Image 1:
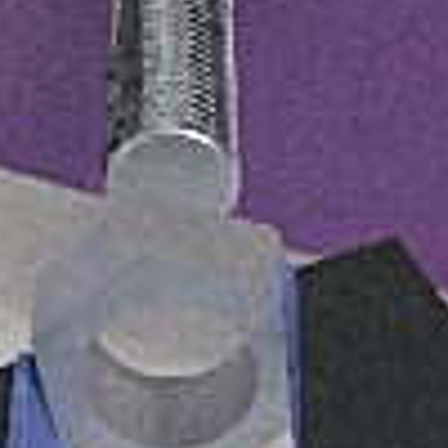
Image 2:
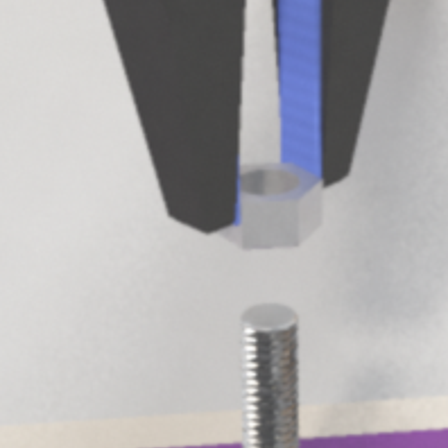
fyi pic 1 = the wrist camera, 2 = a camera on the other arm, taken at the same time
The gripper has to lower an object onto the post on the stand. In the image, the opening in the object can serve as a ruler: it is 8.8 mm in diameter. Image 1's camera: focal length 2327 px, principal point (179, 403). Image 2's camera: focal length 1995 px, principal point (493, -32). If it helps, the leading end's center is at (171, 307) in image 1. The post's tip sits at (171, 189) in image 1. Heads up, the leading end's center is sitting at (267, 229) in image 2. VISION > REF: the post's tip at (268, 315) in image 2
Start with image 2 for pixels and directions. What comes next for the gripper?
It's lined up and straight, so push it straight on.

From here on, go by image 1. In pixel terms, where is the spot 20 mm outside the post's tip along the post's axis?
(170, 383)

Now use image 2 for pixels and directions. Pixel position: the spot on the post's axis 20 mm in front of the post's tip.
(266, 179)

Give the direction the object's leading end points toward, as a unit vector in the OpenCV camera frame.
[-0.02, 0.96, 0.29]

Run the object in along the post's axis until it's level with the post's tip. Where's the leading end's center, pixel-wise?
(268, 315)

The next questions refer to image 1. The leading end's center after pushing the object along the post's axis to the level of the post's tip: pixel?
(171, 189)
